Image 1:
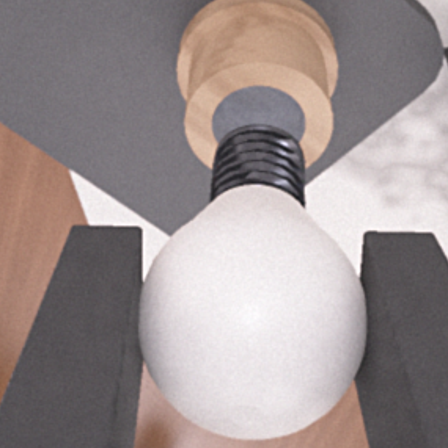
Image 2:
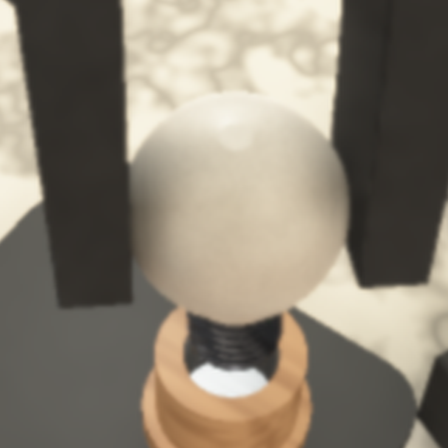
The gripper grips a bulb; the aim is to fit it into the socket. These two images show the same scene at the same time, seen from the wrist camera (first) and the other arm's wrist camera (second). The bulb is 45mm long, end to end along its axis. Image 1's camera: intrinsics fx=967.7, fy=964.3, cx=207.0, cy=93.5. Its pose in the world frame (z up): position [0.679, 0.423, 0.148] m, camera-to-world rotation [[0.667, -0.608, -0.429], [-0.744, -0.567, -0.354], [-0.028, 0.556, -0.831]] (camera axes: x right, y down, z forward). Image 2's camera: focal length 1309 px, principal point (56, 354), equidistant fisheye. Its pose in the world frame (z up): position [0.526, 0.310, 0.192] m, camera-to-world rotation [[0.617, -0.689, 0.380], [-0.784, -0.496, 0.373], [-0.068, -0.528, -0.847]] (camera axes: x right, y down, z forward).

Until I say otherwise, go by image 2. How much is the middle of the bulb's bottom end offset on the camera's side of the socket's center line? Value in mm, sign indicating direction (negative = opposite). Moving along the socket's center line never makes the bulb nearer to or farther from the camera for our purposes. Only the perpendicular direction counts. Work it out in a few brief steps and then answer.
Image 2: leading end at (234, 331), socket at (231, 353)
Image 1: leading end at (259, 157), socket at (258, 124)
Let g be the gap along the axis, d the offset away from image 2's camera, and s the offset to the right in image 2
s ≈ 0.2 mm
In image 2 it looks 3.2 mm out along the axis: 0.53 g + 0.85 d = 3.2
In image 1 it looks 4.9 mm out along the axis: 0.58 g - 0.79 d + 0.21 s = 4.9
Solving: g = 7.3 mm, d = -0.8 mm
=> 0.8

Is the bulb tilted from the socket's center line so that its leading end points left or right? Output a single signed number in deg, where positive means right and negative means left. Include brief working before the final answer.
Leading end at (234, 331)
30 mm back along its center line: (235, 211)
If it were straight, that would be at (245, 201)
The difference has a component of 8.5 px left
At about 7.96 px/mm, that's 8.5 / 7.96 = 1.1 mm
Its back end leans asin(1.1 / 30) = 2° that way, so its leading end points right
=> 2

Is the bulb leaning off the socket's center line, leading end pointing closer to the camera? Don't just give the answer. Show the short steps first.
Leading end at (234, 331)
30 mm back along its center line: (235, 211)
If it were straight, that would be at (245, 201)
The difference has a component of 10.3 px closer to the camera
At about 6.28 px/mm, that's 10.3 / 6.28 = 1.6 mm
Its back end leans asin(1.6 / 30) = 3° that way, so its leading end points farther from the camera
=> No
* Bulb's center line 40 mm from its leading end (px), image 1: (248, 378)
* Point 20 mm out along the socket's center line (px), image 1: (260, 208)
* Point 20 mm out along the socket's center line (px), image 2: (237, 275)
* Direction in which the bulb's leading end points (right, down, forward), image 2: [0.11, 0.48, 0.87]
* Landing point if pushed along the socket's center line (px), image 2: (232, 358)
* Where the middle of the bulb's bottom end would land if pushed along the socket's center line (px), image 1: (258, 129)
